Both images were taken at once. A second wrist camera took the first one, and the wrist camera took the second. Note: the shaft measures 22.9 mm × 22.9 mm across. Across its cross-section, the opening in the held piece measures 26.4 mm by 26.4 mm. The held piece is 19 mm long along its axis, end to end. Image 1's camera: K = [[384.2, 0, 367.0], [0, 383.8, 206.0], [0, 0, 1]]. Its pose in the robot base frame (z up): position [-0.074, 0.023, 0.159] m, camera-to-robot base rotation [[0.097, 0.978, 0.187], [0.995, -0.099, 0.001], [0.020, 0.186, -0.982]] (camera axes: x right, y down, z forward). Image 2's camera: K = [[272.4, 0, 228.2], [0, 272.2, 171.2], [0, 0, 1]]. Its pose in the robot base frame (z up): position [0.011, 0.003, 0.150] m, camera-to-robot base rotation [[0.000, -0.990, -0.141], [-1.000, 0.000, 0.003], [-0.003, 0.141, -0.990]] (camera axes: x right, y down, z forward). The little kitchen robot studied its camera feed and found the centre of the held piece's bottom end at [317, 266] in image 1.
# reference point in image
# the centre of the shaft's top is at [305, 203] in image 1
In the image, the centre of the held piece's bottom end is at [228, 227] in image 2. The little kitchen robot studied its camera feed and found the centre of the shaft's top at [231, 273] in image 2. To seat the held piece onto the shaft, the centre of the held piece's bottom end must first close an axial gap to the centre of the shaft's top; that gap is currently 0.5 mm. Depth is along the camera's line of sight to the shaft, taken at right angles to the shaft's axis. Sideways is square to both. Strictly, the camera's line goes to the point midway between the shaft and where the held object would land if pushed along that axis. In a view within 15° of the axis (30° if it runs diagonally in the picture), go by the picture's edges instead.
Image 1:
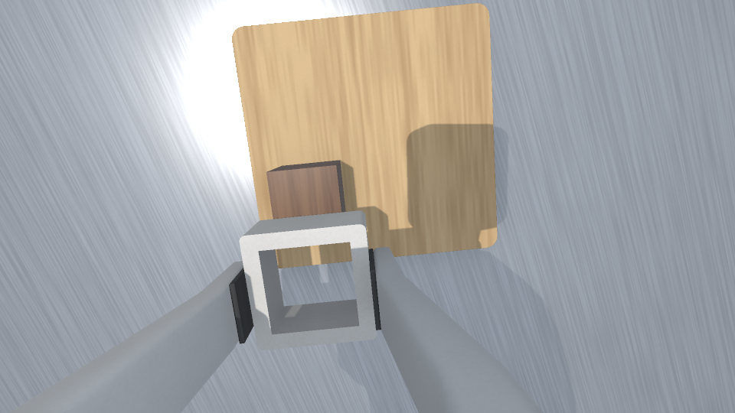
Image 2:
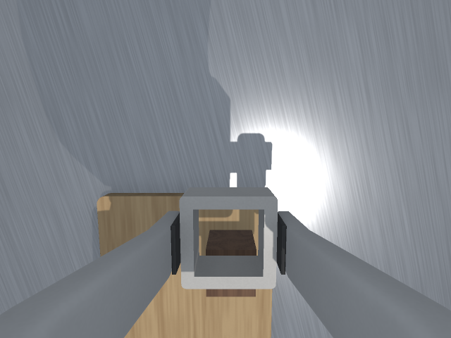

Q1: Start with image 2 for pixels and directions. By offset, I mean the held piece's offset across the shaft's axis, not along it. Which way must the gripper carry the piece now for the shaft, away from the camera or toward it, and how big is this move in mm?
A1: Away from the camera, 22.2 mm.
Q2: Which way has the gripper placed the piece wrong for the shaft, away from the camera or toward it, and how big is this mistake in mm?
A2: Toward the camera, 22.2 mm.
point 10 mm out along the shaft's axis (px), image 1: [301, 208]
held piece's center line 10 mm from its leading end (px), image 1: [313, 278]
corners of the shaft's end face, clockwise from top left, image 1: [266, 172], [336, 165], [343, 233], [276, 239]
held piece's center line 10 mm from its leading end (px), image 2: [228, 235]
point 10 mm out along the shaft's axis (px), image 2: [231, 285]
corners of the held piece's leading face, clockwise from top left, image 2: [186, 187], [270, 187], [268, 266], [188, 266]
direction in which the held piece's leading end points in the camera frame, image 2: [0.00, -0.13, 0.99]
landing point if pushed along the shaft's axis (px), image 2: [228, 226]
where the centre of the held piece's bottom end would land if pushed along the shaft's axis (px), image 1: [317, 266]
